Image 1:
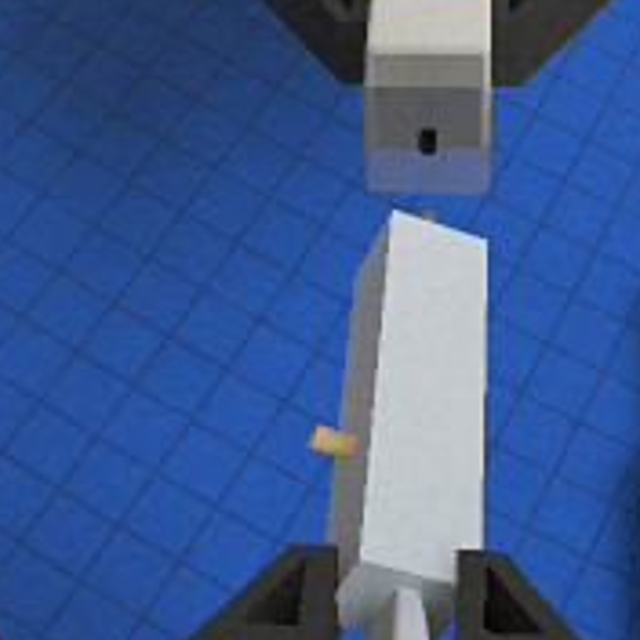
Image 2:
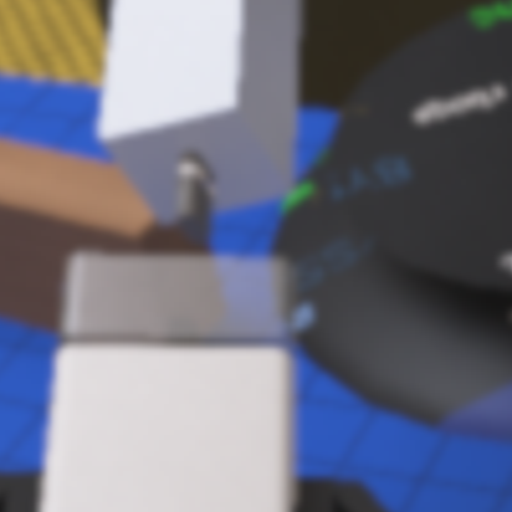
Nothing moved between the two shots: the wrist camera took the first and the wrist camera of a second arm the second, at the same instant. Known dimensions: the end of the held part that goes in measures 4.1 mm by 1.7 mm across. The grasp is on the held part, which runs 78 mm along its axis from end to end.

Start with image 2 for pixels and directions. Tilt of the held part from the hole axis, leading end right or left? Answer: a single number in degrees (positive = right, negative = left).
-1
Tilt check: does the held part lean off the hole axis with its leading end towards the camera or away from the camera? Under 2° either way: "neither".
away
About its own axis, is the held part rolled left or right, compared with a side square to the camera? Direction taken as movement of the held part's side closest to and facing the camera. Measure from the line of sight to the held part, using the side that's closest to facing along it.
left
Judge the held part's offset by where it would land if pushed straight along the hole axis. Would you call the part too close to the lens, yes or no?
No
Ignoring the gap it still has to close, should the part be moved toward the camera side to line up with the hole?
Yes
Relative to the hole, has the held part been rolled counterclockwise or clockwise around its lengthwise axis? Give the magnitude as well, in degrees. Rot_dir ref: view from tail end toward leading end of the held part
Can't tell exactly from this view: probably between 36° clockwise and 3° clockwise. I'd look again from closer, or from another side.
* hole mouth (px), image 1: (427, 141)
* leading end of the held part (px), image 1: (423, 222)
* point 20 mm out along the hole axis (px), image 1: (422, 266)
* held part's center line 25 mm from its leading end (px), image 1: (411, 385)
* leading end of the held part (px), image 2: (193, 229)
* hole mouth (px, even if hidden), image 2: (183, 337)
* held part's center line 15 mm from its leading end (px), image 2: (203, 80)
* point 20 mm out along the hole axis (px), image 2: (194, 135)
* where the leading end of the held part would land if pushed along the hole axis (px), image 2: (186, 352)
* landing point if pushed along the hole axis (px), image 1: (425, 152)
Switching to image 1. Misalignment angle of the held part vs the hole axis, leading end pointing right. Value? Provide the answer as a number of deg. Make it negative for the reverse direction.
1
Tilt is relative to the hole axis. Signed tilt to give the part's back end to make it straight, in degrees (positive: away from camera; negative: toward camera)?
+4°
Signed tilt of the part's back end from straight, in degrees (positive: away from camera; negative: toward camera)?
-4°
